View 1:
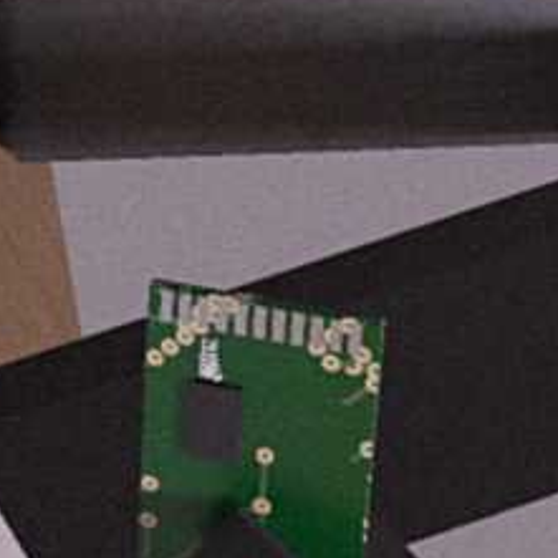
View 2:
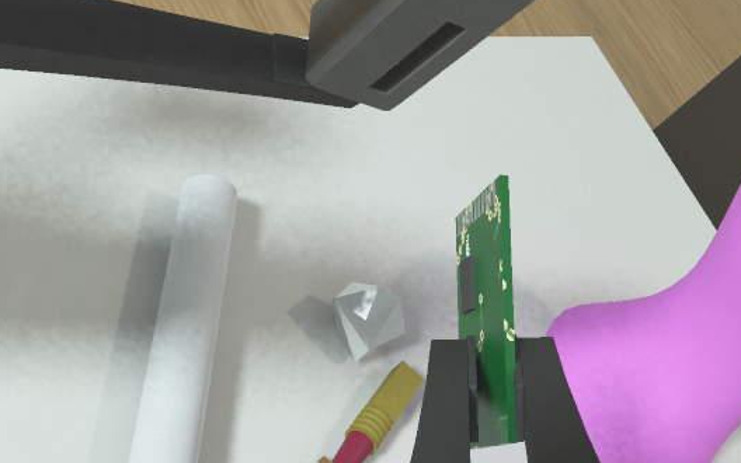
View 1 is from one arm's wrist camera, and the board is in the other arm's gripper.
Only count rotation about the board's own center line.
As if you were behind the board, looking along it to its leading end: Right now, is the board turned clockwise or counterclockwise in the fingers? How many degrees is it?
17.0 degrees clockwise
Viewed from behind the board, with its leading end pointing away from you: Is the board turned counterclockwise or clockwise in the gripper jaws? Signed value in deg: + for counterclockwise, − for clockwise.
-17.0
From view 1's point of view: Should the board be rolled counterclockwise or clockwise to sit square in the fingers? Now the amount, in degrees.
17.0 degrees clockwise
